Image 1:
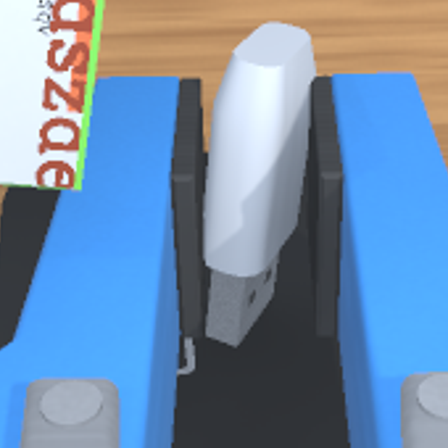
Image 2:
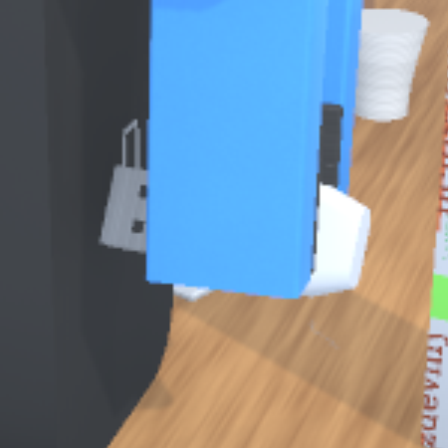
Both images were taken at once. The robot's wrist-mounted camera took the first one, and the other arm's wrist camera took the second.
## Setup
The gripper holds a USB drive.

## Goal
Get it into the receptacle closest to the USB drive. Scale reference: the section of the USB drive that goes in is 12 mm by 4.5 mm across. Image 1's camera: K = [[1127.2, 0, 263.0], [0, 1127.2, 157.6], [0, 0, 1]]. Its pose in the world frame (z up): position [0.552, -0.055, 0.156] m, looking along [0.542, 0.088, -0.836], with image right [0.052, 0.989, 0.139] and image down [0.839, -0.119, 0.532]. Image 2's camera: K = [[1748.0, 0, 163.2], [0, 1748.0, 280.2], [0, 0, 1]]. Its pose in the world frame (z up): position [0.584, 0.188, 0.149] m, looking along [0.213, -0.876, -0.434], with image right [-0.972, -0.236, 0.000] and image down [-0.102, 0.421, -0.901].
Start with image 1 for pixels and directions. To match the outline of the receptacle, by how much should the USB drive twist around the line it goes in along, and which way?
Anticlockwise, 31°.
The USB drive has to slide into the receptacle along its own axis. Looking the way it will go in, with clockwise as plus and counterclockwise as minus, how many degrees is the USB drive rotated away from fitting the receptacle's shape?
+31°
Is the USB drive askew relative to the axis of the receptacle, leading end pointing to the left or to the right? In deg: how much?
5° left
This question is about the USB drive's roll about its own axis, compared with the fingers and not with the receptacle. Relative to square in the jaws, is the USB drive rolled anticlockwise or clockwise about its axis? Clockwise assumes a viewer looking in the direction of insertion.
Clockwise
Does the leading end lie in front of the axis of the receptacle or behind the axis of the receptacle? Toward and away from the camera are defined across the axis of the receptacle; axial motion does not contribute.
Behind
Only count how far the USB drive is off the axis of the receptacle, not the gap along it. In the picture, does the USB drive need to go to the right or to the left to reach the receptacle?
It needs to go to the left.
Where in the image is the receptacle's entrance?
x=163, y=335
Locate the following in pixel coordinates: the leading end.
x=239, y=315
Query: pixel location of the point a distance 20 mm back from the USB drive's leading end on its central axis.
x=255, y=187
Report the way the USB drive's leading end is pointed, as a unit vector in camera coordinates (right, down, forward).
[-0.10, 0.85, 0.52]
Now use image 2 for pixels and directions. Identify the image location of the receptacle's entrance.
x=130, y=168
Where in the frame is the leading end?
x=112, y=205
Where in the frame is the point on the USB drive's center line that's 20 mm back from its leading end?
x=235, y=226
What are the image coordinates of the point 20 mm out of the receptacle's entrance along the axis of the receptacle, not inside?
x=253, y=183
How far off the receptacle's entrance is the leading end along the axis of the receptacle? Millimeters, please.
0.5 mm
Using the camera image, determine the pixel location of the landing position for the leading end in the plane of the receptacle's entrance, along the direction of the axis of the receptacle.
x=108, y=205
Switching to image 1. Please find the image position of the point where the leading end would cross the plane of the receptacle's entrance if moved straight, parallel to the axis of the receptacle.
x=239, y=319
